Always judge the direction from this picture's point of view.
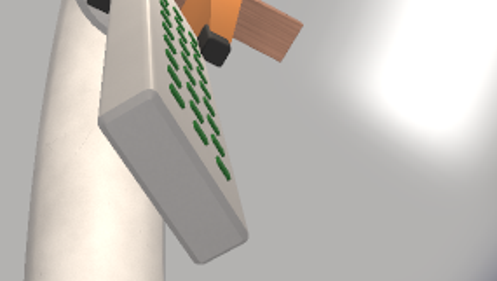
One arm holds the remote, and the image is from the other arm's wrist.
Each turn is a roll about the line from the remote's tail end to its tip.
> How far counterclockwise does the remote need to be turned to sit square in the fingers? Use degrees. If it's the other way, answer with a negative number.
32
